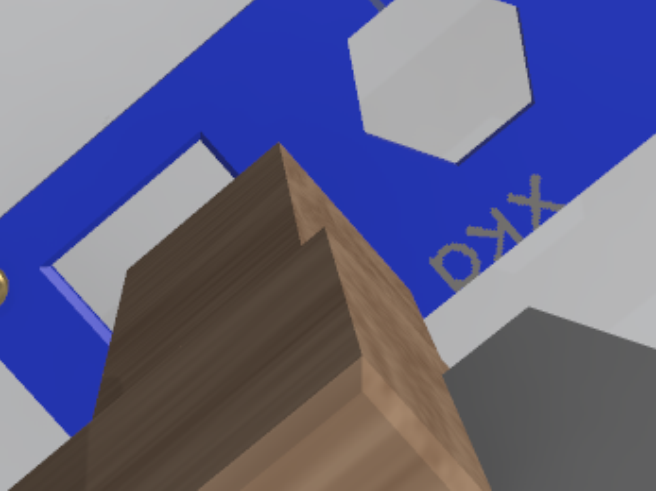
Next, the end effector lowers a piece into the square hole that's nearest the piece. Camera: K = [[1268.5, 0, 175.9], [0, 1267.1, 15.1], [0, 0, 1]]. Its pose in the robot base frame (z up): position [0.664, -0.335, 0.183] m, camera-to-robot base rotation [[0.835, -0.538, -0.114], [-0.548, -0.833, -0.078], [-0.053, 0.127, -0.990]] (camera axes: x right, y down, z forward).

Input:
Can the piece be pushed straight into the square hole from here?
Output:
No. Shift the piece 9.5 mm to the left and 7.0 mm away from the viewer. Then slide it straight in.

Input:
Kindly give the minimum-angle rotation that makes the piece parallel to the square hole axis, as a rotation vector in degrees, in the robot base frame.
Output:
[0, -1, 0]

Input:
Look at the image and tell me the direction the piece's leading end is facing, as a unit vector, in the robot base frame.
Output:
[-0.02, 0.00, -1.00]

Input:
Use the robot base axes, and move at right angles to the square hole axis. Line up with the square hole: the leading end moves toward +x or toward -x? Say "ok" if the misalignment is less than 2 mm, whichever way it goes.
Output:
-x
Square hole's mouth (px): (190, 279)
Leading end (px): (268, 280)
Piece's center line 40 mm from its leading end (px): (286, 435)
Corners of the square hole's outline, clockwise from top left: (49, 268), (199, 141), (332, 291), (180, 414)
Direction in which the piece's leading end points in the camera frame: [0.03, -0.11, 0.99]
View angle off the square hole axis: 19°
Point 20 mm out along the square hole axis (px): (182, 338)
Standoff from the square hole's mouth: 18.9 mm
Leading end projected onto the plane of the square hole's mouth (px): (265, 231)
